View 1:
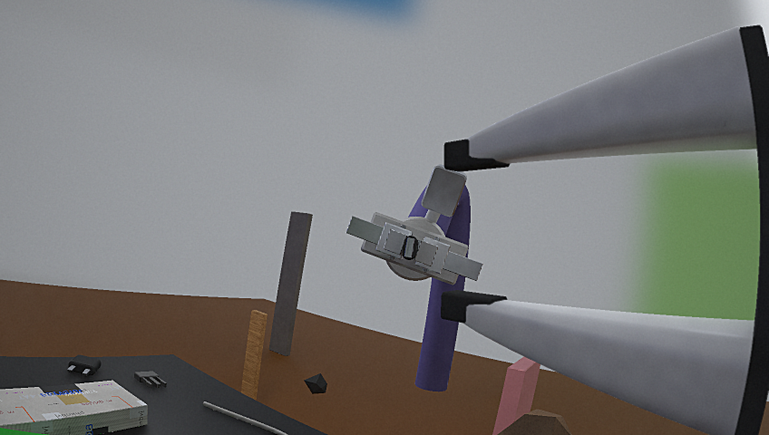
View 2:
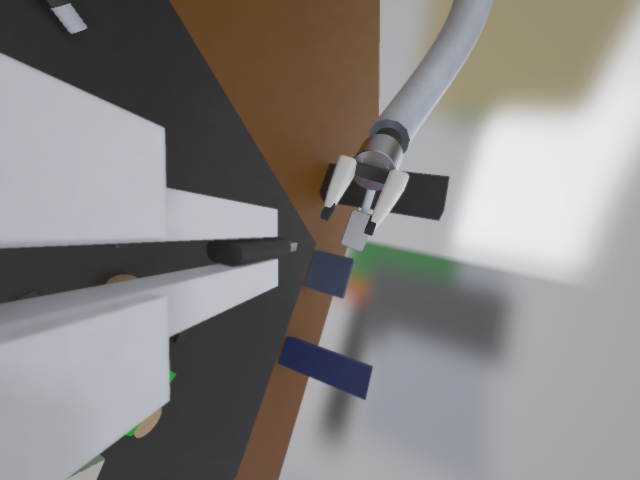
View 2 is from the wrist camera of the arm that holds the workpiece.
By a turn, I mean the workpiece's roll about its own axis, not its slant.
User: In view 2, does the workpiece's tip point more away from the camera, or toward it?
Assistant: away

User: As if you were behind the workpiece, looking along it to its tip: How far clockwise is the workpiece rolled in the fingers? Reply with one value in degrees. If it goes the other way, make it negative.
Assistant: +11

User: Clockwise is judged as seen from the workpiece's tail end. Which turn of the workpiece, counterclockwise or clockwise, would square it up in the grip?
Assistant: counterclockwise

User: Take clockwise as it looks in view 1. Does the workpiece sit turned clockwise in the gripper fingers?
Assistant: no
